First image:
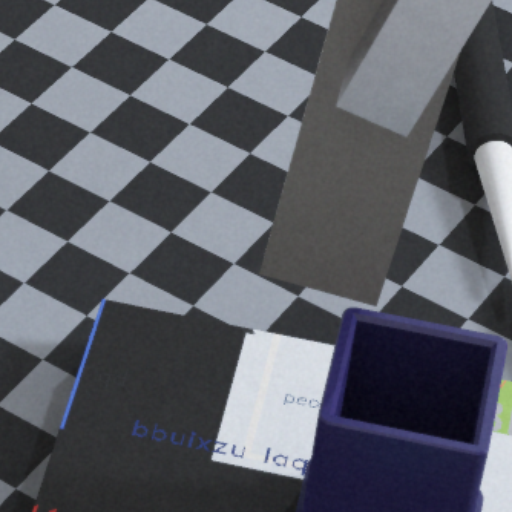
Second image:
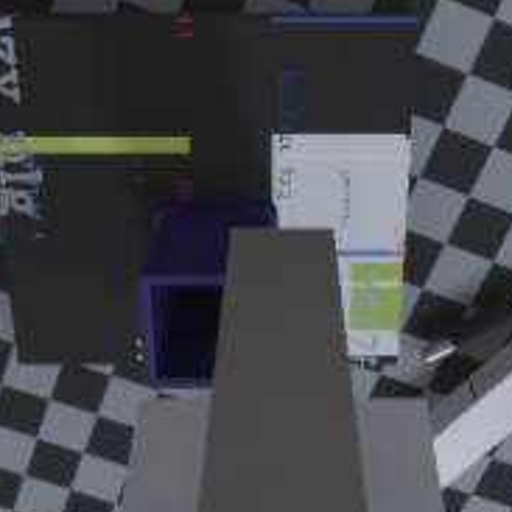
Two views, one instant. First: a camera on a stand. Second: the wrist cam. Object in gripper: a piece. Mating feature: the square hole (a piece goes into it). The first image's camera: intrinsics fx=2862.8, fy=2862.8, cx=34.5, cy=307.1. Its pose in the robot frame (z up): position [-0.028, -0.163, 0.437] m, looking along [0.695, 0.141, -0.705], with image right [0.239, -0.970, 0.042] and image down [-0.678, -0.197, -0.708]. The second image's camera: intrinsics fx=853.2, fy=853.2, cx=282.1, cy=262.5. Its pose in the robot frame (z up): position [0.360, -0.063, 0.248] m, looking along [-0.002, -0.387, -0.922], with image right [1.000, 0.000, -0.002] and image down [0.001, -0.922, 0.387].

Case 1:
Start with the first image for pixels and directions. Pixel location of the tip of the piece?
[327, 250]
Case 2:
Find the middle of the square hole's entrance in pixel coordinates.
[414, 377]
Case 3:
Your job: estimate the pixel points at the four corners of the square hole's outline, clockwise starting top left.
[357, 317], [492, 344], [474, 441], [334, 412]
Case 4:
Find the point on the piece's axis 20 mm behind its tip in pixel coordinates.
[351, 172]
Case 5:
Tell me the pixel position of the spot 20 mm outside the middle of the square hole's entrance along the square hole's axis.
[429, 299]
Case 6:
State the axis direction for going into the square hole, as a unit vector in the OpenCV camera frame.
[-0.04, 0.71, 0.70]
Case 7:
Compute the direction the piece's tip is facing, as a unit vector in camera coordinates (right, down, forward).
[-0.14, 0.69, 0.71]
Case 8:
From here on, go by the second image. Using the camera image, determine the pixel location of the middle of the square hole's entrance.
[204, 334]
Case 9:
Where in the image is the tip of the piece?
[282, 272]
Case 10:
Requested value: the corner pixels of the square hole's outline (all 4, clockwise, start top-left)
[149, 286], [255, 286], [257, 379], [155, 379]
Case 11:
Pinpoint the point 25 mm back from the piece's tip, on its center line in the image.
[282, 334]
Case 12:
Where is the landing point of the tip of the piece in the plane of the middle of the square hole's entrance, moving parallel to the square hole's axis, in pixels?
[282, 256]
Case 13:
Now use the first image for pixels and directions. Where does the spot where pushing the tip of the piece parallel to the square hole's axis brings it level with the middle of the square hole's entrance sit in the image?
[322, 286]
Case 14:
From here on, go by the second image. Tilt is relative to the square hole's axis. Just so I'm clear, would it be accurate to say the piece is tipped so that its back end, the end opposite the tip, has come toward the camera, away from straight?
No
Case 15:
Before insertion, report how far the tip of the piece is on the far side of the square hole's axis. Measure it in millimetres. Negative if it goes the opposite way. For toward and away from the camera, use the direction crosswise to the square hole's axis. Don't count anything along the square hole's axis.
-22
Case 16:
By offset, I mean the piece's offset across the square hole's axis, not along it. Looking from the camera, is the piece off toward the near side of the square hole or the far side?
Near side
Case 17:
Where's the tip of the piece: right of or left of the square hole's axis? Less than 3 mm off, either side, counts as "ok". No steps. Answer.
Right
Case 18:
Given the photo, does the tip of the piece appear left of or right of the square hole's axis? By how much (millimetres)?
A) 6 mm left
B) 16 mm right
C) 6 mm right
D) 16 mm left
B
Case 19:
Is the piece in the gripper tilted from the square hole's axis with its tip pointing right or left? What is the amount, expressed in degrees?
Left, 1 degree
